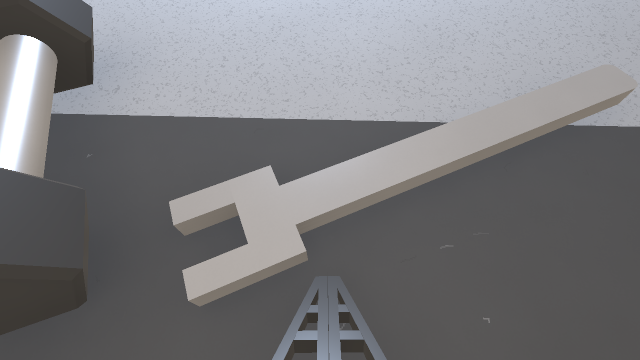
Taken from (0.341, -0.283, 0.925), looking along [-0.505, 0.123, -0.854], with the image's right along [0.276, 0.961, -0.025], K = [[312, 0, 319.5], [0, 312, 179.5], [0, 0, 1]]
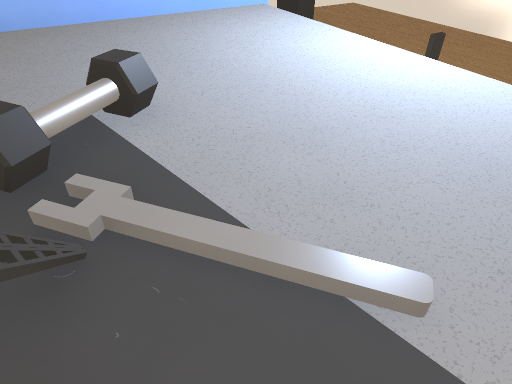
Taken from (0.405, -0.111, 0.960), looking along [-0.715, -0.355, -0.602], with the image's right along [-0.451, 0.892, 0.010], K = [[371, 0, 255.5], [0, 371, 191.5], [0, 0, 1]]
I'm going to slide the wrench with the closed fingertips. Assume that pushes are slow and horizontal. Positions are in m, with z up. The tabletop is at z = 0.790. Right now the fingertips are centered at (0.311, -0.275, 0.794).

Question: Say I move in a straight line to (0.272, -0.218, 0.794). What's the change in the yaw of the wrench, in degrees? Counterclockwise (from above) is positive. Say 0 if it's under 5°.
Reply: 0
